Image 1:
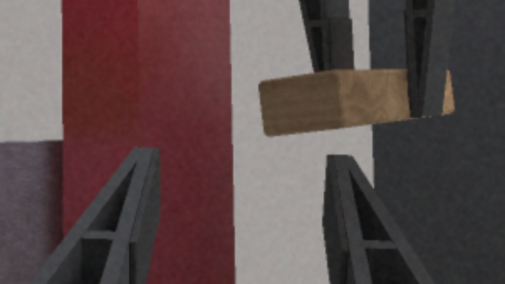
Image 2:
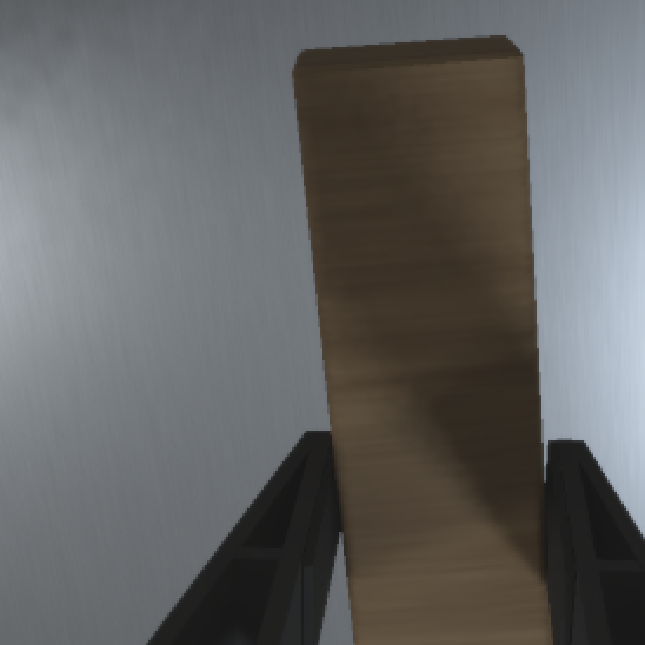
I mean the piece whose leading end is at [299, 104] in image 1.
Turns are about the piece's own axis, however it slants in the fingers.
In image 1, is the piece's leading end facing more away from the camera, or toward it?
toward

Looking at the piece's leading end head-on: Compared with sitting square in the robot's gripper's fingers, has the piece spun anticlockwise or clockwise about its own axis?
anticlockwise

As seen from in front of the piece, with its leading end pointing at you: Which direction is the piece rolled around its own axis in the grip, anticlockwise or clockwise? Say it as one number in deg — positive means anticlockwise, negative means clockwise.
5

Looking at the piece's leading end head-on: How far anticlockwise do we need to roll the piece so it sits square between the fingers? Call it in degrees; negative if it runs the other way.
-5

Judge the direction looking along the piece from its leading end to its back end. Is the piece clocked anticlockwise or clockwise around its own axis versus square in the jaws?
anticlockwise
